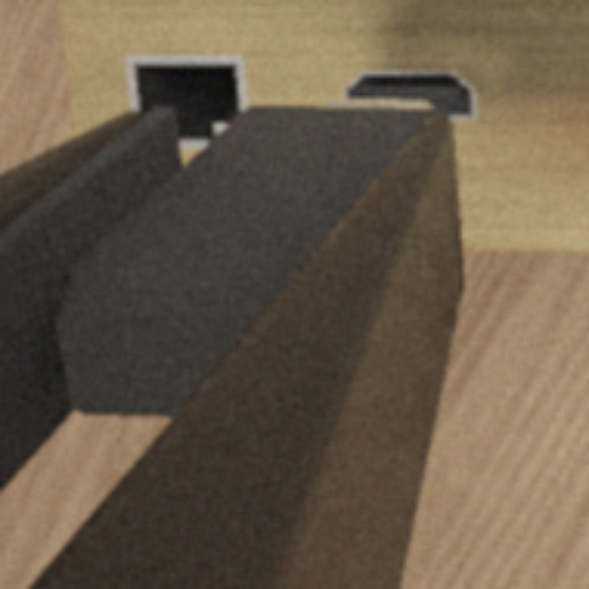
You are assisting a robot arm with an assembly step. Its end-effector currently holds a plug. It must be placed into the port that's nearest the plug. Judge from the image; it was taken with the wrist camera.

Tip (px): [380, 118]
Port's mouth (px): [409, 94]
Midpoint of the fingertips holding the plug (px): [302, 193]
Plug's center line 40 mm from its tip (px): [219, 315]
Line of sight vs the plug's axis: 29°
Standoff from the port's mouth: 9.6 mm
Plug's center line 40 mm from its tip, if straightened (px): [202, 261]
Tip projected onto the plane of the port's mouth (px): [409, 95]
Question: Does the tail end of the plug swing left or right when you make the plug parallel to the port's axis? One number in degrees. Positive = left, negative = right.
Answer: 1
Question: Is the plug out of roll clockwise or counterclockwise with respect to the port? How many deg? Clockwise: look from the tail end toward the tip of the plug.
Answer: Clockwise, 1°
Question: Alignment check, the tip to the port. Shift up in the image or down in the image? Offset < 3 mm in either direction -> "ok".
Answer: ok
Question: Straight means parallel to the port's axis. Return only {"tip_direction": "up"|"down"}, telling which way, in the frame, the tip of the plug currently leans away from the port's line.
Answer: {"tip_direction": "up"}
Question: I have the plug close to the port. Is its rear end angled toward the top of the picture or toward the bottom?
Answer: Bottom
